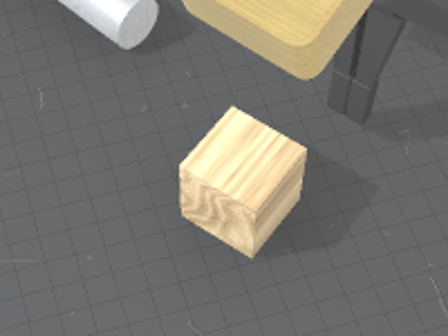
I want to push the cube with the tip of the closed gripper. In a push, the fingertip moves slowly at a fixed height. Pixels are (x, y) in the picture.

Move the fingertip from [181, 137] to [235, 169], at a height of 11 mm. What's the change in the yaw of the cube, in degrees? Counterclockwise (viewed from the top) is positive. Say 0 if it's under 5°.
-16
